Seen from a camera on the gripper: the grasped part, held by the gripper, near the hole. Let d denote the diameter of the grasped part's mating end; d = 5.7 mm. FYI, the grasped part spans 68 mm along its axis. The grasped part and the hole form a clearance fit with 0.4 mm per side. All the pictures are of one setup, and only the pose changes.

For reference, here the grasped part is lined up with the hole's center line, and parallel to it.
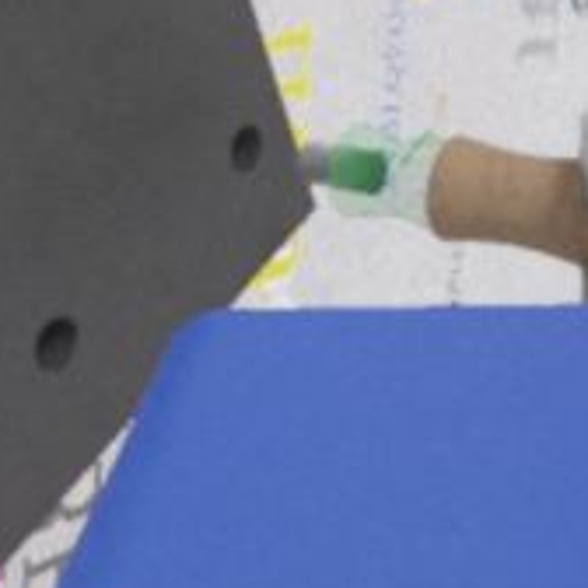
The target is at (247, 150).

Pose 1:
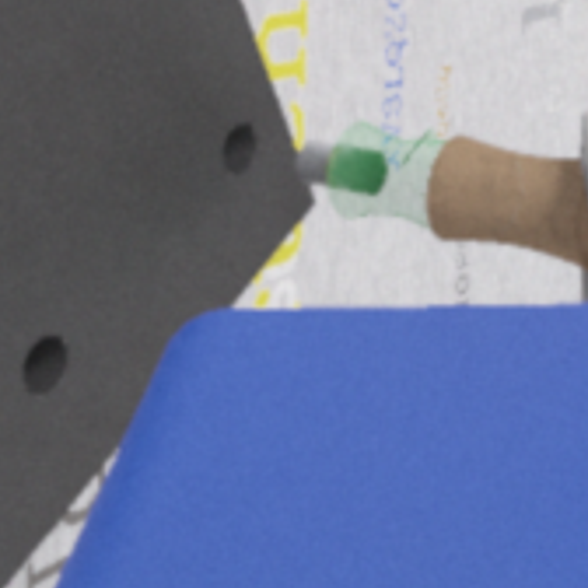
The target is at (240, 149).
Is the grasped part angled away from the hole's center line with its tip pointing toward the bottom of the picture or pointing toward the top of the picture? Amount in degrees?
0.0°

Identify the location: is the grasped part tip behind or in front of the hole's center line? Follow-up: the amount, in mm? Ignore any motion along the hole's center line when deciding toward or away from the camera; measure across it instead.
7.0 mm behind

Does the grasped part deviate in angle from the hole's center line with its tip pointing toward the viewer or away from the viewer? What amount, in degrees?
0.0°
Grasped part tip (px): (308, 161)
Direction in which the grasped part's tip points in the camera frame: [-0.86, -0.09, 0.51]

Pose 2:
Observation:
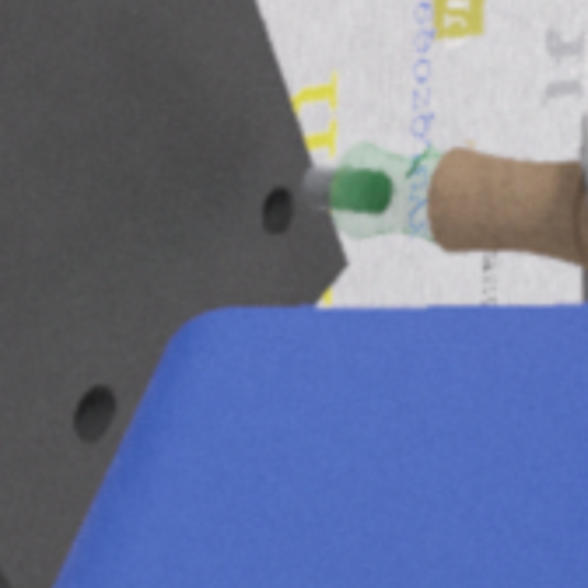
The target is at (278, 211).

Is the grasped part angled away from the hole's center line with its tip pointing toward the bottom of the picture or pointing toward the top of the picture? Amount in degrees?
2.6° down

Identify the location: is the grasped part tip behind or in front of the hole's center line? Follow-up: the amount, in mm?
2.0 mm in front

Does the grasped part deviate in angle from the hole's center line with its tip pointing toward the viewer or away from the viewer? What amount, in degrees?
2.1° away
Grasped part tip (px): (315, 186)
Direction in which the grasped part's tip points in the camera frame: [-0.84, -0.01, 0.55]

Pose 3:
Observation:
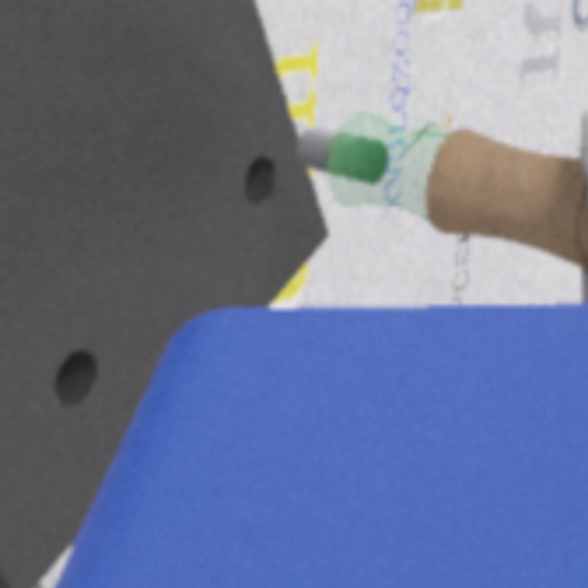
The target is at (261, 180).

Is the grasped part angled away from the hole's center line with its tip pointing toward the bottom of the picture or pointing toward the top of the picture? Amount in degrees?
2.7° up

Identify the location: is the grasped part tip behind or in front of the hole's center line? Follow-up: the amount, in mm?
2.8 mm in front
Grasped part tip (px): (309, 146)
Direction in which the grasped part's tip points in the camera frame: [-0.85, -0.14, 0.51]

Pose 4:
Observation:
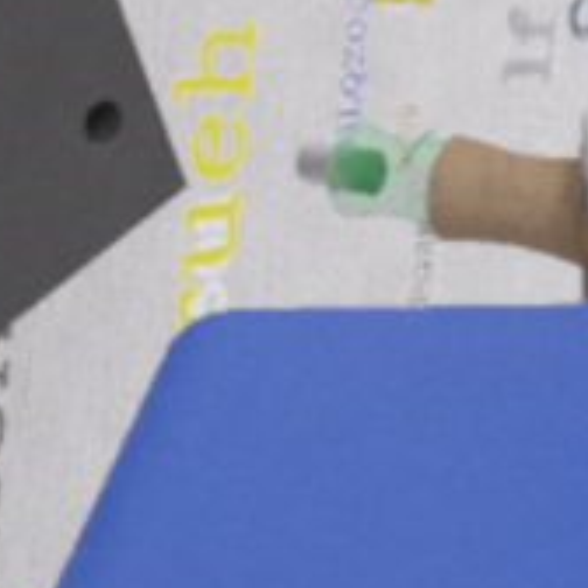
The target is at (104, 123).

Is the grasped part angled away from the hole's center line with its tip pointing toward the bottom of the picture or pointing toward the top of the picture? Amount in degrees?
3.3° down

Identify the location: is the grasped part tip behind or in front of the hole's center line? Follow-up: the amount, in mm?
4.9 mm behind

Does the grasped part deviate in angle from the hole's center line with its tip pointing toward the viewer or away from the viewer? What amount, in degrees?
7.6° toward
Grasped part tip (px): (308, 161)
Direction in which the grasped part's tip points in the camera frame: [-0.86, -0.09, 0.51]

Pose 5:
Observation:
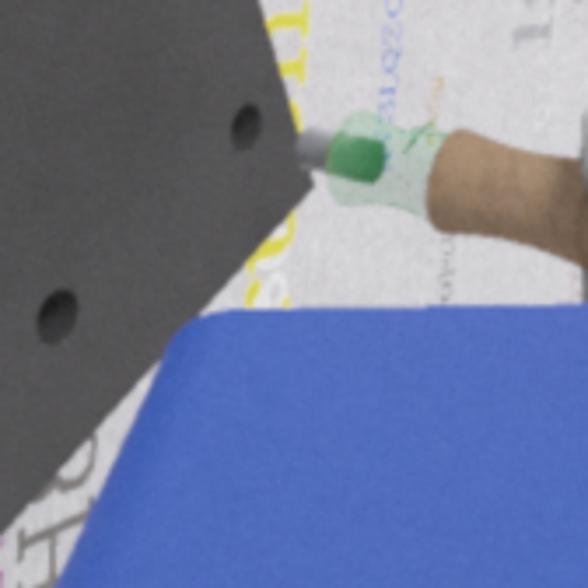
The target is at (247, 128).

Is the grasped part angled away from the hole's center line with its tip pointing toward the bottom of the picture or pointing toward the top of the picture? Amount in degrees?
1.5° up

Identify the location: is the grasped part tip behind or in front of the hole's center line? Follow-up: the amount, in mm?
1.9 mm in front

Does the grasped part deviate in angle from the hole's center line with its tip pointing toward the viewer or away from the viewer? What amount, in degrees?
0.7° toward
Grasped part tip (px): (307, 146)
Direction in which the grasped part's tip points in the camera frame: [-0.86, -0.14, 0.49]

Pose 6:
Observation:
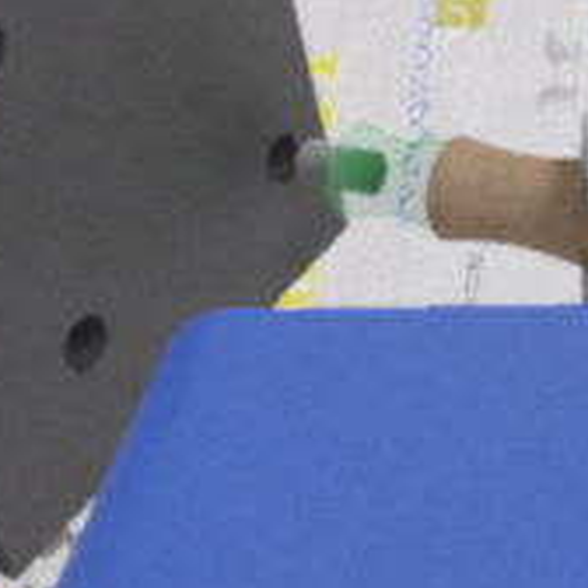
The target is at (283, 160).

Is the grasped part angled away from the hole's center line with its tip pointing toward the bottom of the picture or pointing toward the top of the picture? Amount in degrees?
0.3° down

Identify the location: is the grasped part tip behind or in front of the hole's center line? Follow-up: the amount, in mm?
1.4 mm behind

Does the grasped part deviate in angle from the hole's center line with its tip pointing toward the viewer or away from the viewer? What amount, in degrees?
0.1° away
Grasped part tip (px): (308, 161)
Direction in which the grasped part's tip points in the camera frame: [-0.86, -0.09, 0.51]

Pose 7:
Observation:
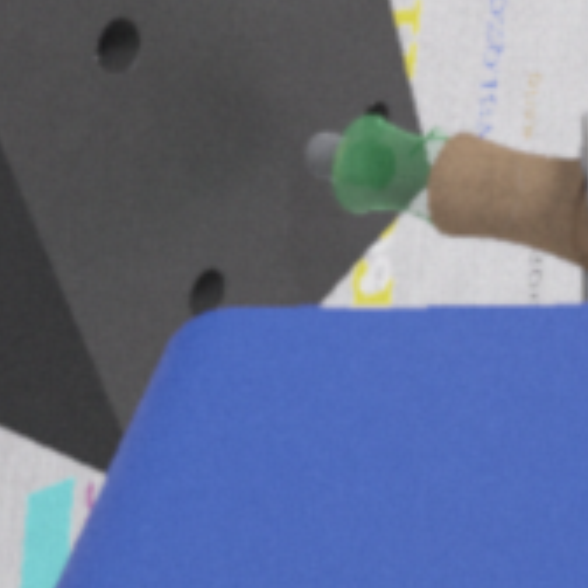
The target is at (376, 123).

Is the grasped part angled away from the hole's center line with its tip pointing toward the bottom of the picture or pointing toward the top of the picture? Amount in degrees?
1.8° down

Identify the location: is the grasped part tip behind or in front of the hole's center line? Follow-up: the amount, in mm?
18.0 mm in front

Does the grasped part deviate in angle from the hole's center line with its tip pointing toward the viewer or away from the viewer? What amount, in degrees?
1.5° away
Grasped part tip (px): (318, 154)
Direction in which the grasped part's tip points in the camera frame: [-0.82, -0.11, 0.55]
